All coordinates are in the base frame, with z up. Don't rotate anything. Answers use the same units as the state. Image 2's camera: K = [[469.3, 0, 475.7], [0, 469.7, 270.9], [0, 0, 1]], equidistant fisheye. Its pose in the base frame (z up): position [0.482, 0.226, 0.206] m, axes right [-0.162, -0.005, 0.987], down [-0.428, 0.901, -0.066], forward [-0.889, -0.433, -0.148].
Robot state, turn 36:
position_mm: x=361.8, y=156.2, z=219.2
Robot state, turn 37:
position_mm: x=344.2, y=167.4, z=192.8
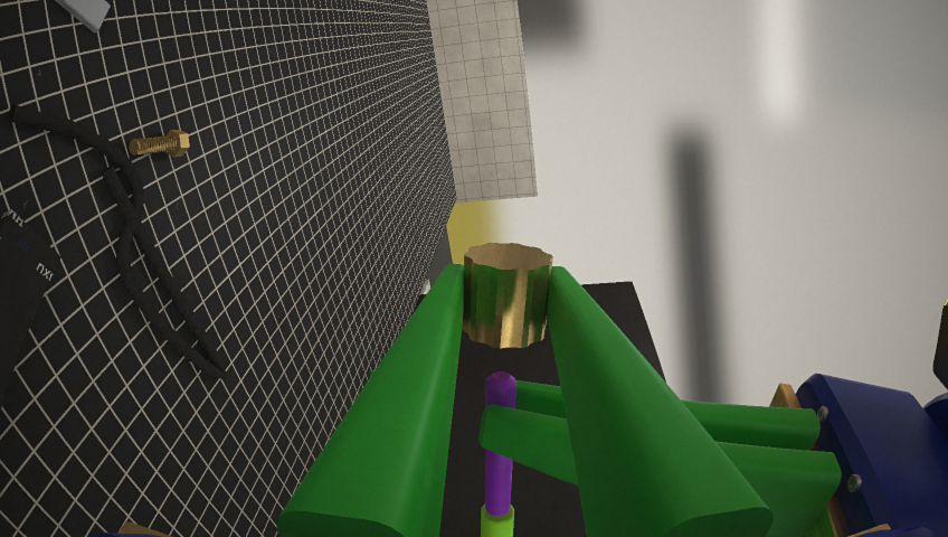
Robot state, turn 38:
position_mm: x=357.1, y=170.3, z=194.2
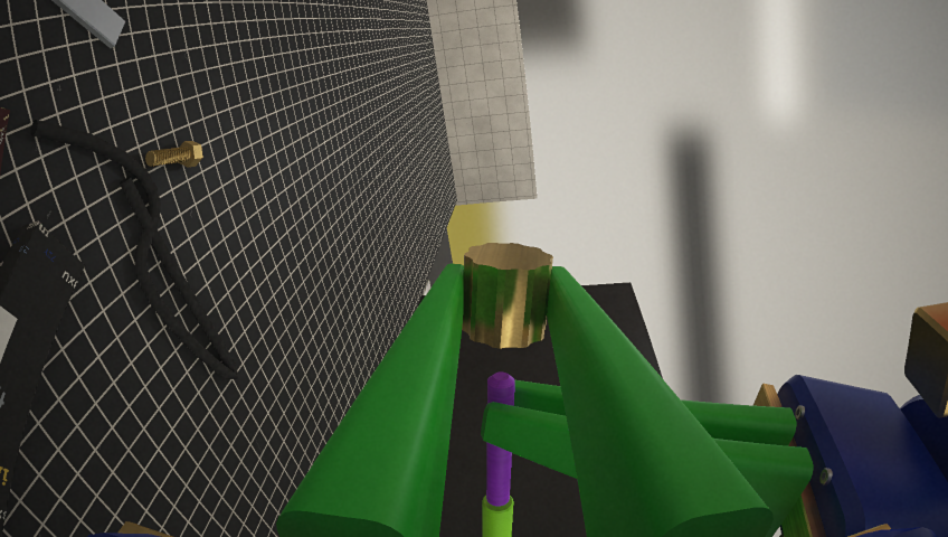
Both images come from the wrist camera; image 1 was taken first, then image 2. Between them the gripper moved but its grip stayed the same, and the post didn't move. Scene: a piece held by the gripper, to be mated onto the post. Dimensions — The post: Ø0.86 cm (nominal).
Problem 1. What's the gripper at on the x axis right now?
357.1 mm
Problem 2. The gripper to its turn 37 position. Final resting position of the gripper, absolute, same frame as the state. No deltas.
x=344.2, y=167.4, z=192.8
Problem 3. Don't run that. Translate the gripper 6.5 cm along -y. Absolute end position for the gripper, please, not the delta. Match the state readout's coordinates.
x=357.1, y=105.3, z=194.2
